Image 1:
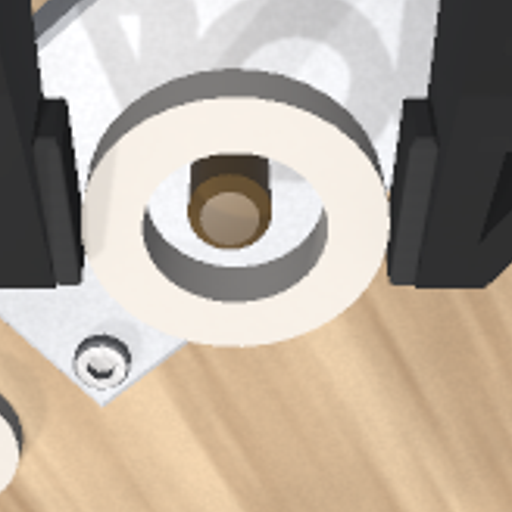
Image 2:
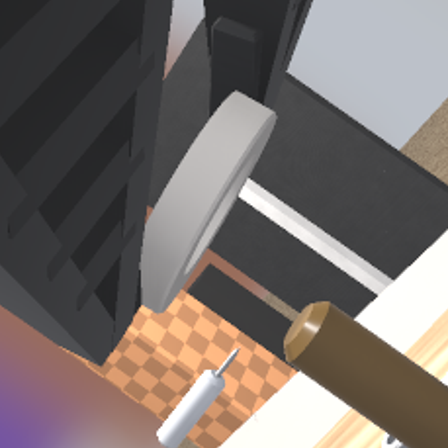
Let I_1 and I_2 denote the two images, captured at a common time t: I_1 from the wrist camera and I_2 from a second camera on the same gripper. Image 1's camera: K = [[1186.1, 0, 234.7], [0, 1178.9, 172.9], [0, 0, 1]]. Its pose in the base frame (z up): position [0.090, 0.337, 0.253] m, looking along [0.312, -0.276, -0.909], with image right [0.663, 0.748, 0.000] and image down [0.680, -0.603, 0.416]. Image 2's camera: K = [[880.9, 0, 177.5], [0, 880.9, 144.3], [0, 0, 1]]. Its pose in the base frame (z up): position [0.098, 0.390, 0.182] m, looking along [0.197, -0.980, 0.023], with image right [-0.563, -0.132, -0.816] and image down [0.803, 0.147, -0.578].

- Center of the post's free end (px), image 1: (229, 218)
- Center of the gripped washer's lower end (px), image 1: (235, 196)
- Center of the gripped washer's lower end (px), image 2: (220, 214)
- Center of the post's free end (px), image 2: (298, 324)
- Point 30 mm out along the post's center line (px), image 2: (48, 146)
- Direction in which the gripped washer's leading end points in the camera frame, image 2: [0.86, 0.50, -0.14]
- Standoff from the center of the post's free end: 12.8 mm
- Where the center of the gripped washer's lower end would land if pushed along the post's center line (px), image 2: (336, 297)
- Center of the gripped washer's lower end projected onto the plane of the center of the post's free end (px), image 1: (235, 127)

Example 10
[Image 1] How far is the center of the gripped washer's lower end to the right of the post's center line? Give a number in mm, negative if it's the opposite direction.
0.4

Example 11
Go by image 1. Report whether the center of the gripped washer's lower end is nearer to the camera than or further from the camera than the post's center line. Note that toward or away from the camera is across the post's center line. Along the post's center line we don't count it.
Nearer

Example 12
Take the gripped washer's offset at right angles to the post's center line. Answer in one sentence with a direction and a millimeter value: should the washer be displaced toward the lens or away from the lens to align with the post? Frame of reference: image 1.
It should be displaced 8.2 mm away from the lens.

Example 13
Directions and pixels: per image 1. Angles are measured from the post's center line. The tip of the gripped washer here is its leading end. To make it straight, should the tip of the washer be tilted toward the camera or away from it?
The tip should be tilted 9° away from the camera.

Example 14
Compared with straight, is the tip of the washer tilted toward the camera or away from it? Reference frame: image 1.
The tip is tilted 9° toward the camera.

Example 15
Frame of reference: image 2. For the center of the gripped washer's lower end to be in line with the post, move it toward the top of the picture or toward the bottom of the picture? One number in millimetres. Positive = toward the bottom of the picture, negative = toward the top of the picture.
4.2

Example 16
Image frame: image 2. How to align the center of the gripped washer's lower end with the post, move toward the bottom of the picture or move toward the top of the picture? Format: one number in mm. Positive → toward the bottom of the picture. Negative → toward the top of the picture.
4.2

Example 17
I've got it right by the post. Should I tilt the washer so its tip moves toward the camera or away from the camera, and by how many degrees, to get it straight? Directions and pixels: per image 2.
Tip away from the camera, 7°

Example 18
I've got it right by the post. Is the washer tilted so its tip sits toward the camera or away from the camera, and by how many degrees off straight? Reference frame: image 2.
Tip toward the camera, 7°
